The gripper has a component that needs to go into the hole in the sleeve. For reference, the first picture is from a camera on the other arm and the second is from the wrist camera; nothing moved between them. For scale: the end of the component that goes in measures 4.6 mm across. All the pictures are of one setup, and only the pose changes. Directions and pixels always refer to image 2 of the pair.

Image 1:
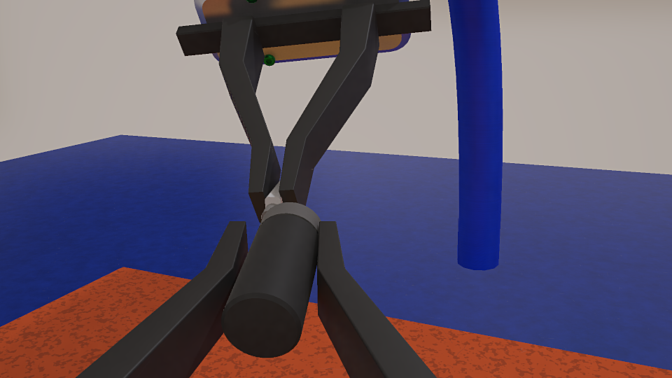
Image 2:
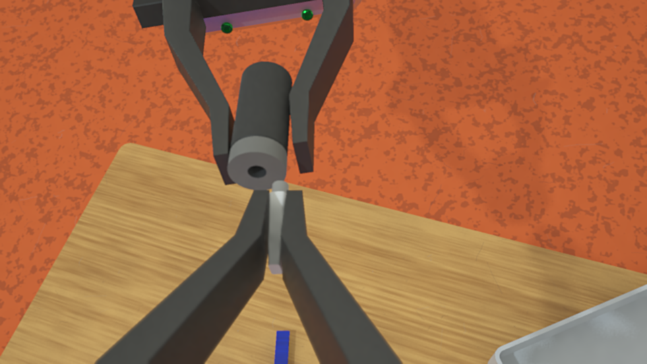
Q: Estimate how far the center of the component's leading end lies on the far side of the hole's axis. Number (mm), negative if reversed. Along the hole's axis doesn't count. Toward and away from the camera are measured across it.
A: -2.0

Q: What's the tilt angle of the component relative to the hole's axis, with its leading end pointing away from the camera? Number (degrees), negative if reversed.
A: -5

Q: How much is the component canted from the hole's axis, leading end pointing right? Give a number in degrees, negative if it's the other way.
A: -1

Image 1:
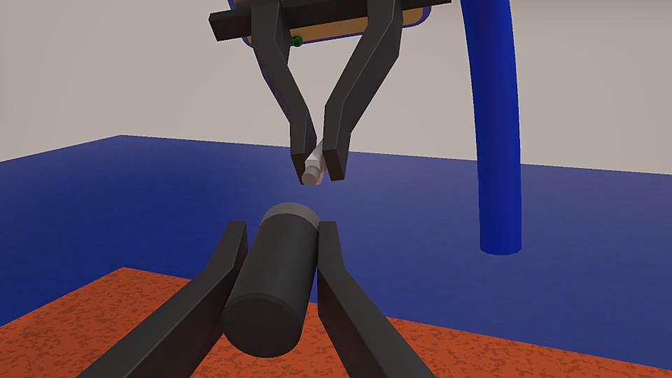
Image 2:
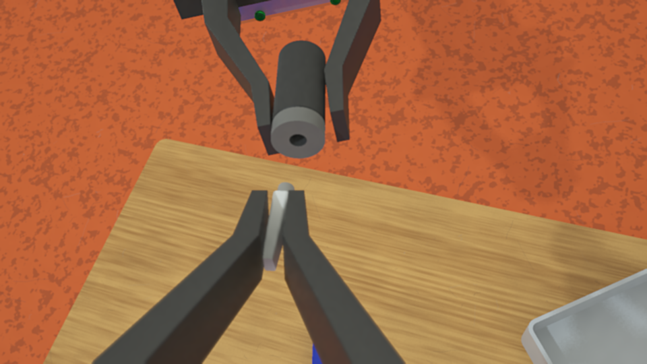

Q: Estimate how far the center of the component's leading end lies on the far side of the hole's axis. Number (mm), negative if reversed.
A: -3.9

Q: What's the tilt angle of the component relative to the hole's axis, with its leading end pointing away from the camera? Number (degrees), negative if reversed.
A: 1

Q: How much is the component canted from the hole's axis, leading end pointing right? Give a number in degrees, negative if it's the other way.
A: 7

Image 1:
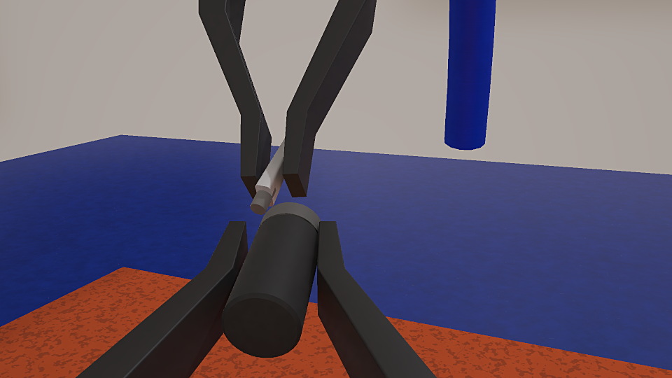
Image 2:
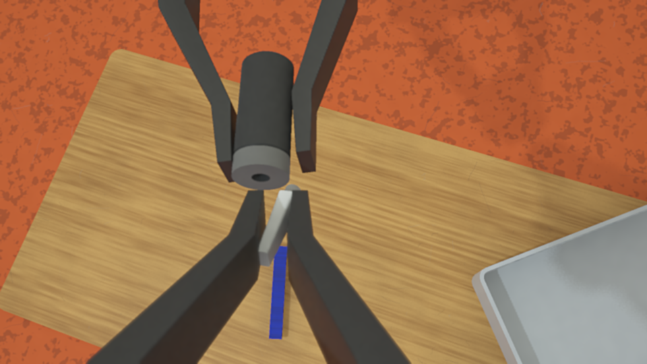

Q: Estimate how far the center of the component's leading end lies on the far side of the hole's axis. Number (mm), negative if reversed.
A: -4.8

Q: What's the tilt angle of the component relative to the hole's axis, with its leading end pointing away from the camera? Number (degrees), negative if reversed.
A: 20

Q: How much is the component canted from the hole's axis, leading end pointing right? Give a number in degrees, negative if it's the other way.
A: 16

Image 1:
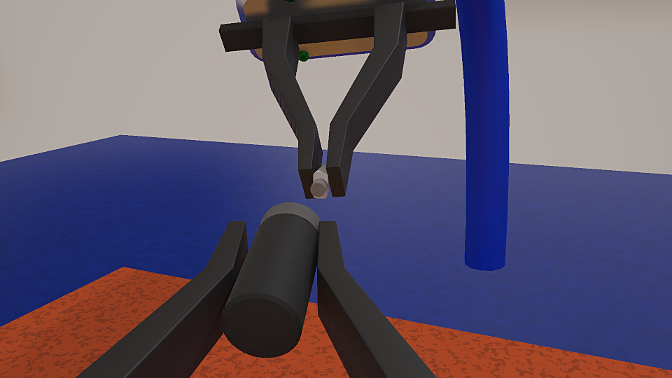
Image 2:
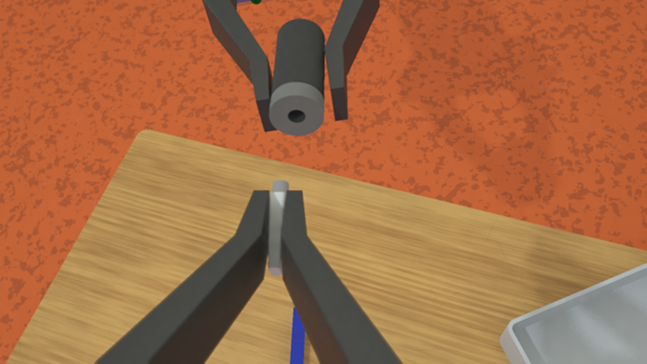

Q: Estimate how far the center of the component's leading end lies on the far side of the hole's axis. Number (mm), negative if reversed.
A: 1.4

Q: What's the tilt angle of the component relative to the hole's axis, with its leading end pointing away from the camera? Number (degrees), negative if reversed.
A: -10
